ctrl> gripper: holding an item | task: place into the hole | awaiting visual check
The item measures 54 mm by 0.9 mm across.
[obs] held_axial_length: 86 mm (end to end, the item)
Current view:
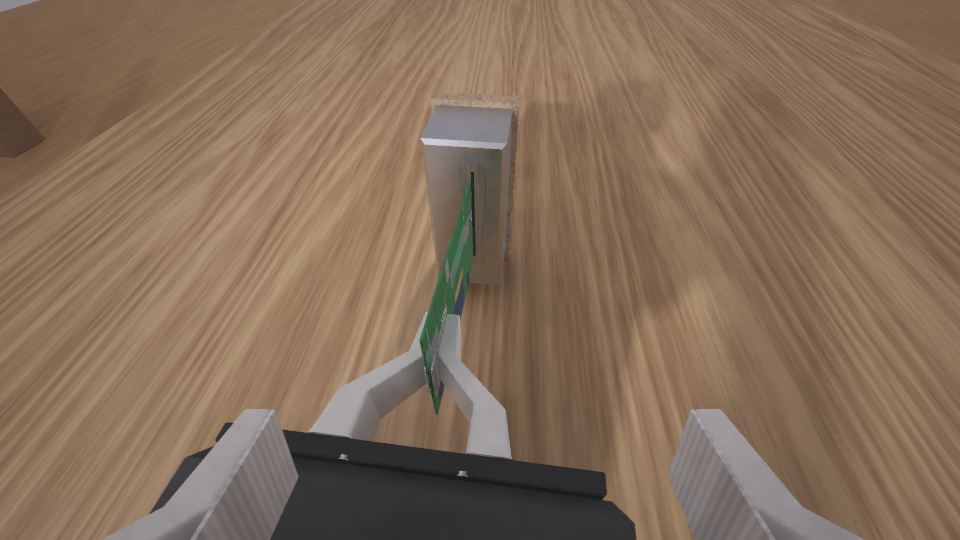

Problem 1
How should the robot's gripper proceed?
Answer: It's lined up and straight, so guide it straight in.
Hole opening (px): (473, 218)
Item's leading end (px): (471, 227)
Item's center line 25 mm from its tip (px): (462, 262)
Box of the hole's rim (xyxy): [470, 173, 475, 255]
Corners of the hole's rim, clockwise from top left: (470, 173), (473, 173), (475, 255), (473, 254)
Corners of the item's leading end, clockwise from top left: (469, 184), (471, 184), (473, 263), (471, 263)
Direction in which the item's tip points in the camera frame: [0.15, -0.72, 0.67]
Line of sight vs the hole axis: 39.7°
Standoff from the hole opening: 7.6 mm
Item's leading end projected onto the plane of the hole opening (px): (473, 218)
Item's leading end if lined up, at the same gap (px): (471, 227)
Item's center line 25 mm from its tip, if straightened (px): (463, 262)
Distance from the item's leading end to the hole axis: 0.1 mm
